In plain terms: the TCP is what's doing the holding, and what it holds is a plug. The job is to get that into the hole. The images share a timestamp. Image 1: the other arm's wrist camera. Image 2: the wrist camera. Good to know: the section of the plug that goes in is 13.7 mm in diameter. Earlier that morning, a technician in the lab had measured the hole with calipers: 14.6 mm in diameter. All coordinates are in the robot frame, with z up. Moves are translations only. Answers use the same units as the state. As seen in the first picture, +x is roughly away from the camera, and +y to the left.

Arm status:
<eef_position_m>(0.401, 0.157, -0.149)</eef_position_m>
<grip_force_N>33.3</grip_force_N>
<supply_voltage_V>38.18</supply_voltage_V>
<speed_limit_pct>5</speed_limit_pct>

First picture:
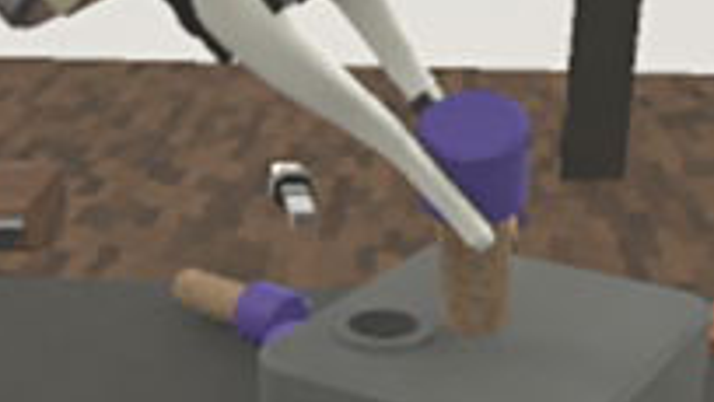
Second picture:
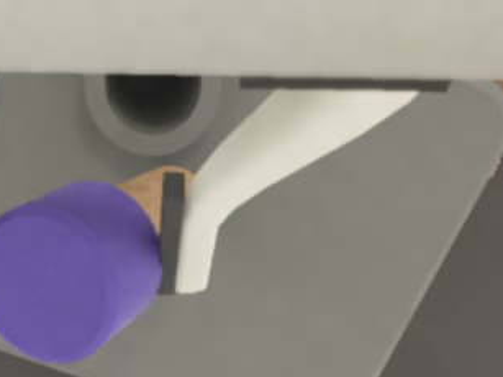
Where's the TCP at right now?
(0.401, 0.157, -0.149)
